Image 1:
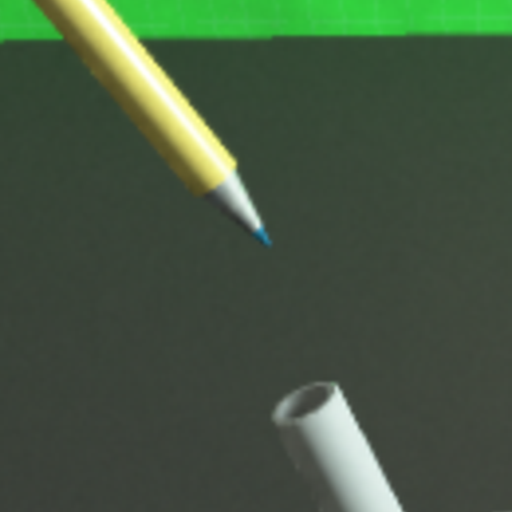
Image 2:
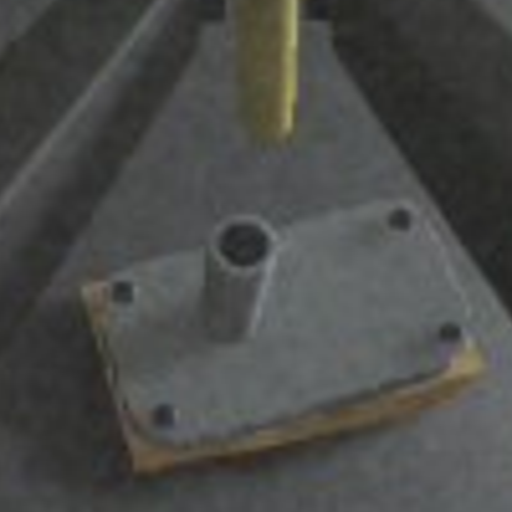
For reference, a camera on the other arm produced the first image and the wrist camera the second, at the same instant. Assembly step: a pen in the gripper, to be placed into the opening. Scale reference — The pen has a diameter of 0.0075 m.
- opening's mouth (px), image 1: [303, 402]
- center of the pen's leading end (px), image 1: [268, 244]
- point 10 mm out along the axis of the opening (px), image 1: [274, 347]
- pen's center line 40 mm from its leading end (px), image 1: [89, 25]
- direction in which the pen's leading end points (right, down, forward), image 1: [0.55, 0.72, 0.42]
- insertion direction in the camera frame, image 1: [0.39, 0.83, 0.40]
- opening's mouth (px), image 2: [243, 244]
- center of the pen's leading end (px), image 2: [265, 144]
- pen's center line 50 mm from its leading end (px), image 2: [264, 17]
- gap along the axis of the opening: 23.5 mm
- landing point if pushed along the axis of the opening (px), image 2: [251, 208]
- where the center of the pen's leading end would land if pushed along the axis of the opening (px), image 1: [336, 376]
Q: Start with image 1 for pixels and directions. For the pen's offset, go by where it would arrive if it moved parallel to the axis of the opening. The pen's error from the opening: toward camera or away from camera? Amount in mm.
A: Away from camera, 2.9 mm.
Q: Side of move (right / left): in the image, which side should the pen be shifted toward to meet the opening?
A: Left
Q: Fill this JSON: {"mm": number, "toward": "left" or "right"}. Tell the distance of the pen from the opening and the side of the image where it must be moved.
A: {"mm": 6.1, "toward": "left"}
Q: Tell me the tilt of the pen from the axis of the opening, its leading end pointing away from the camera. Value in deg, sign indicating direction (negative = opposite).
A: 1
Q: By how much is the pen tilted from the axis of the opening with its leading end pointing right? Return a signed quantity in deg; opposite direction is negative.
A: 11
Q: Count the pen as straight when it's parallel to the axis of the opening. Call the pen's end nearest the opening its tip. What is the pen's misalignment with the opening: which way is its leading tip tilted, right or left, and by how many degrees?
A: Right, 11 degrees
